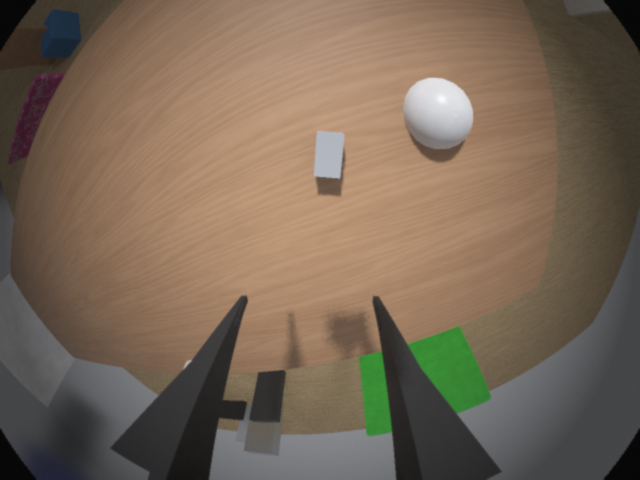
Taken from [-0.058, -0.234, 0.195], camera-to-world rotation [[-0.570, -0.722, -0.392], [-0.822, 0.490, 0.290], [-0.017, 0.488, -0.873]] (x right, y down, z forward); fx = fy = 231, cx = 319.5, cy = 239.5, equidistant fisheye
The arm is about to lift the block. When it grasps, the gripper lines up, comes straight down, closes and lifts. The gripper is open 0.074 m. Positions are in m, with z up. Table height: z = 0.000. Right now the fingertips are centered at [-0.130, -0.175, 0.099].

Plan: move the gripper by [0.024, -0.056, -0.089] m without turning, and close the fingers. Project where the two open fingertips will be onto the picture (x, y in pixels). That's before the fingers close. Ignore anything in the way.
[308, 173] and [397, 174]

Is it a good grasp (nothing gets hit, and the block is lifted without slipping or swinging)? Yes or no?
No

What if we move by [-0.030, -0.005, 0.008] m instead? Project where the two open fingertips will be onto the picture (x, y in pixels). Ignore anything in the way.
[283, 333] and [401, 330]

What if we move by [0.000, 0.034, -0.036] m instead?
[230, 282] and [323, 284]

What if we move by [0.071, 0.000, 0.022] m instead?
[137, 227] and [290, 221]

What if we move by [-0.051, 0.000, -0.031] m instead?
[302, 310] and [393, 308]

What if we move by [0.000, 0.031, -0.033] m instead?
[232, 283] and [327, 285]

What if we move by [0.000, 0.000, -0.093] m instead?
[275, 228] and [355, 227]

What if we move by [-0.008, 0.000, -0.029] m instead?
[266, 276] and [370, 276]
